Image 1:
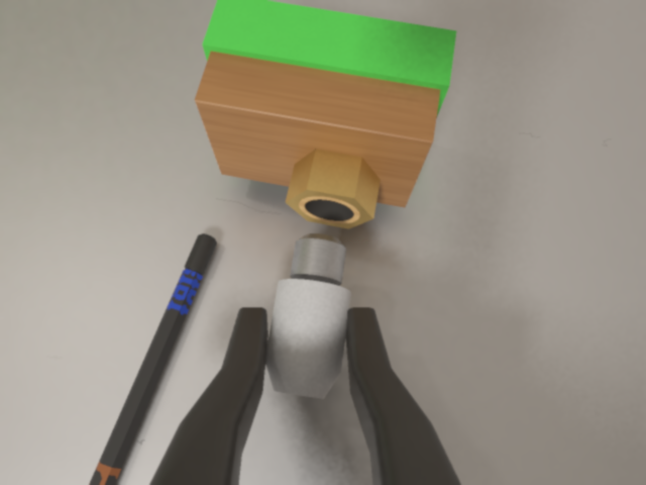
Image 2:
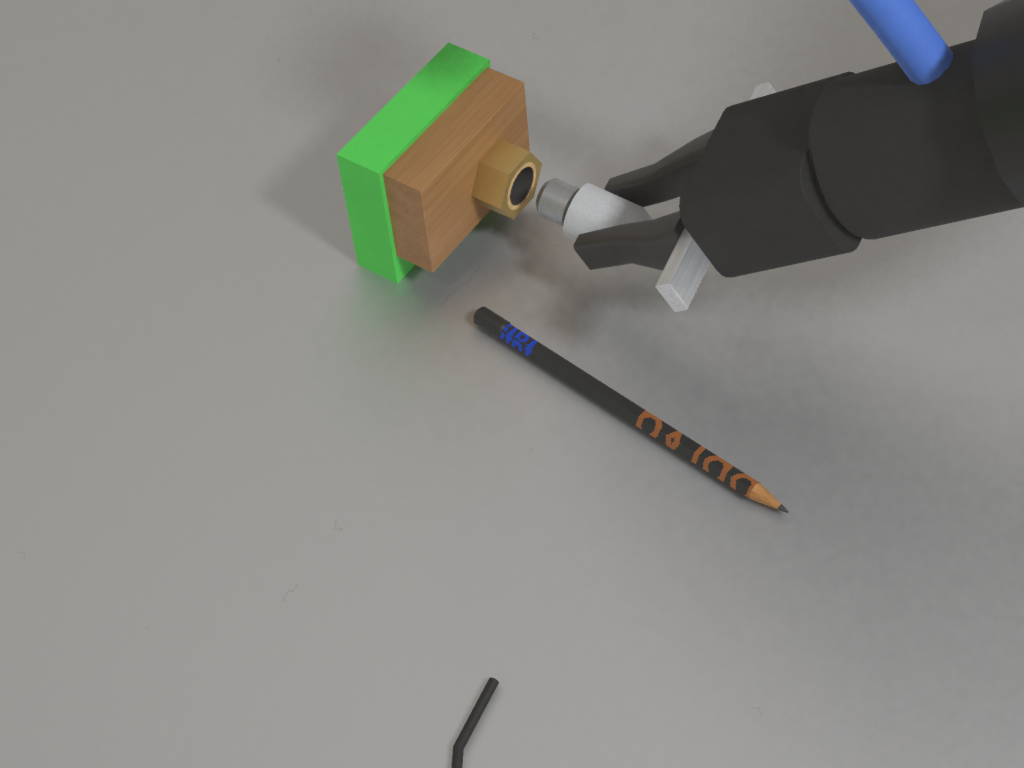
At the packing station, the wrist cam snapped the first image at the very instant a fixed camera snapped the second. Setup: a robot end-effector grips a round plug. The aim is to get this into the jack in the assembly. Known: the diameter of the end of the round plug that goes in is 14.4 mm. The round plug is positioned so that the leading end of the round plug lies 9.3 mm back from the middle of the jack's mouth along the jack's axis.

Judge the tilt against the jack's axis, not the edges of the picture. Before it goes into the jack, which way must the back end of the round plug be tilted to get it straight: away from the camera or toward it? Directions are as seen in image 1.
The back end must be tilted 4° toward the camera.

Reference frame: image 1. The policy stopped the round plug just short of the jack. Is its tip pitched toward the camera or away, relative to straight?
Its tip is pitched toward the camera.

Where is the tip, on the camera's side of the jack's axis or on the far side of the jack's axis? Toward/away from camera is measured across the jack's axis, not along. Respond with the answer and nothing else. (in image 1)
camera's side

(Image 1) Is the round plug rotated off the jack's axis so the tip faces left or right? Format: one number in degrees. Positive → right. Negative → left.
-3

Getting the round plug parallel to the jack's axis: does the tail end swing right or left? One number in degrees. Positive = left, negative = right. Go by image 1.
3

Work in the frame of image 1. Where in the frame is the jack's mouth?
(329, 210)

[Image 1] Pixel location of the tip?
(321, 239)

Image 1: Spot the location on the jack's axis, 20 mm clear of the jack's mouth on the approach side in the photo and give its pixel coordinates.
(315, 276)

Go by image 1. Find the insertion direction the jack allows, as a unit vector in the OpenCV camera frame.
[0.19, -0.92, 0.34]

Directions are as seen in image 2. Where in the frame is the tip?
(543, 194)

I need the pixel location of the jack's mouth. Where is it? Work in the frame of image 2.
(521, 186)

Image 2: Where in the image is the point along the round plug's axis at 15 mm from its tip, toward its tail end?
(580, 211)

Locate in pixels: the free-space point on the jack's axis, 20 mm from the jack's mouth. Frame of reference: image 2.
(569, 207)

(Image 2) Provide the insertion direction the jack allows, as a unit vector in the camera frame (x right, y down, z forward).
[-0.82, -0.41, 0.40]

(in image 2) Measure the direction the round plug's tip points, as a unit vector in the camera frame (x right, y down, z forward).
[-0.85, -0.42, 0.31]

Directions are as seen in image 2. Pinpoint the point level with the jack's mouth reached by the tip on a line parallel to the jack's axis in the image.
(521, 184)

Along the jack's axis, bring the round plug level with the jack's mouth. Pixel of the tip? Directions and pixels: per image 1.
(328, 208)

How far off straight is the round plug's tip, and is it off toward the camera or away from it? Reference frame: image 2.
5°, toward the camera
